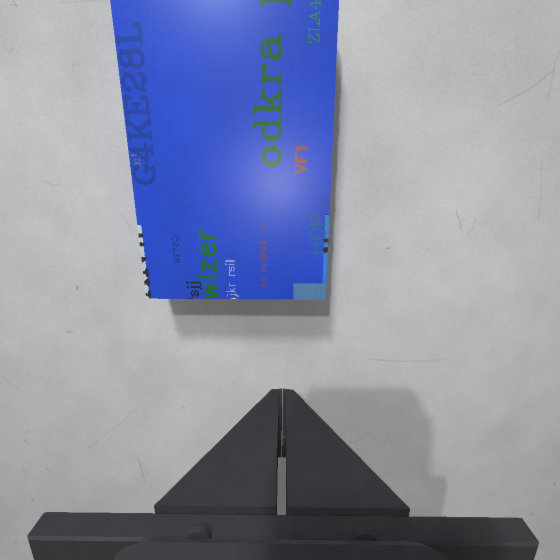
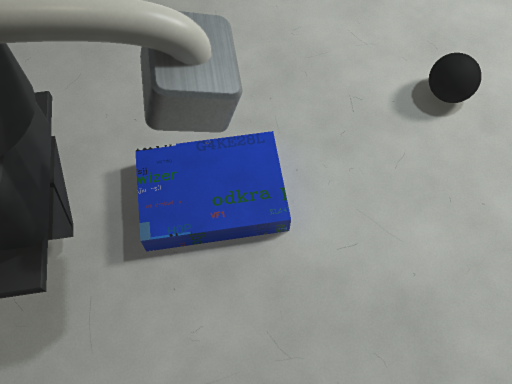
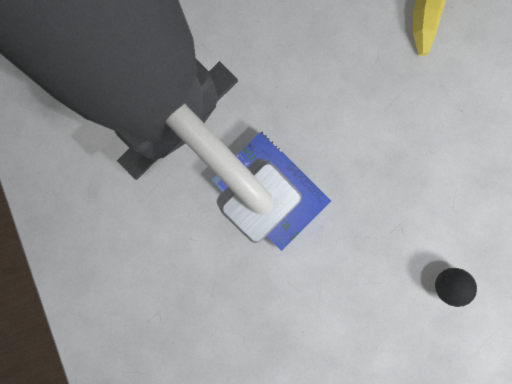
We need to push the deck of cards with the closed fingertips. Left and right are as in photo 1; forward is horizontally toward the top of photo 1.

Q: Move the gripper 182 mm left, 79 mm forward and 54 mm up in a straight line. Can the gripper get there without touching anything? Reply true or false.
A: true
